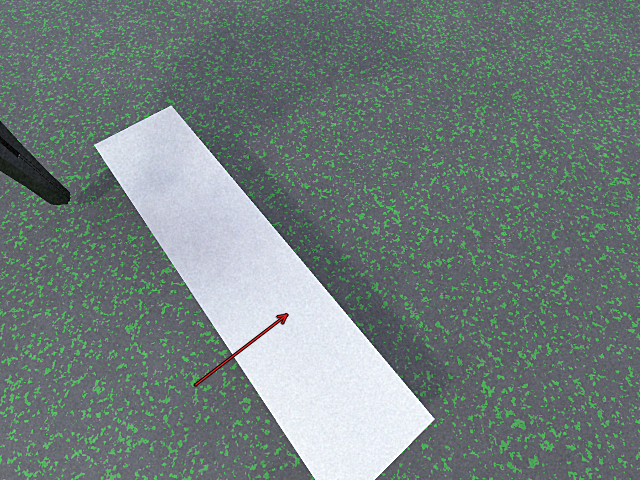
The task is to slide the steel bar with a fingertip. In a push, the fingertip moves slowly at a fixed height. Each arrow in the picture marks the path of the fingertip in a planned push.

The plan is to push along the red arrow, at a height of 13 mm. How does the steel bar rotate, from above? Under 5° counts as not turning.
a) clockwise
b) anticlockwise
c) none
b
